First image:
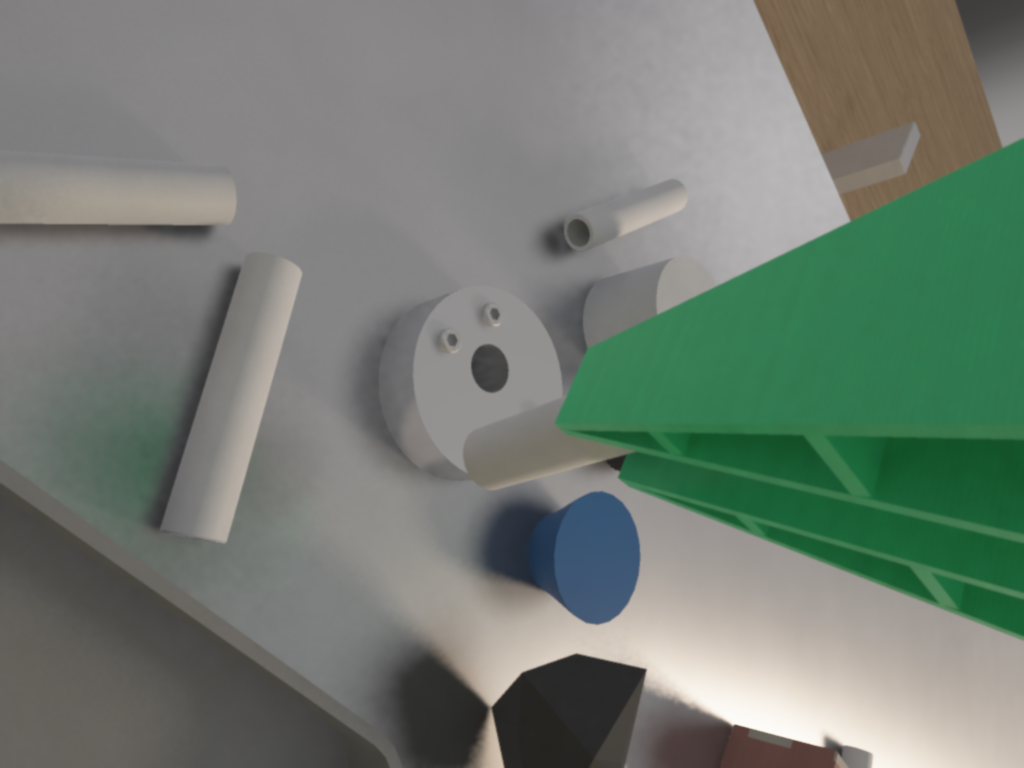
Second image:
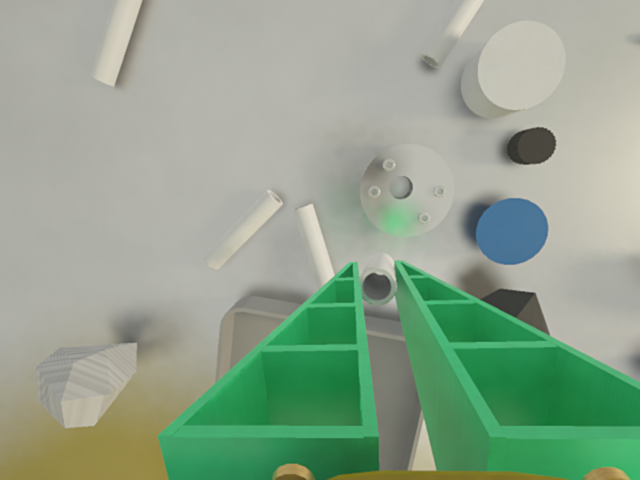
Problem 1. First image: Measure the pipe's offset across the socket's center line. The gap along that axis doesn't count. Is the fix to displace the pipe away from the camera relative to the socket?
Yes

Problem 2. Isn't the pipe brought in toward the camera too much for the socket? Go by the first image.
Yes

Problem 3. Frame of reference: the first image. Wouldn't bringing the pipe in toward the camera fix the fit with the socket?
No

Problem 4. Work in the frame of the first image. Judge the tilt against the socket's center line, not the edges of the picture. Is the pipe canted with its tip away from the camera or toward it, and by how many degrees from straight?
Tip toward the camera, 3°

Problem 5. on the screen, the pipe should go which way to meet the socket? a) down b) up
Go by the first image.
b

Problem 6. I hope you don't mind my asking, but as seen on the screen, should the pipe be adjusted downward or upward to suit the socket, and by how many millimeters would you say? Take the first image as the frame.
Upward, 19.2 mm

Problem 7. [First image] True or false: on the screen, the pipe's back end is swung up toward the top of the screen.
True

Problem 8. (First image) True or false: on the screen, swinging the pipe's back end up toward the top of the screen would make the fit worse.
True
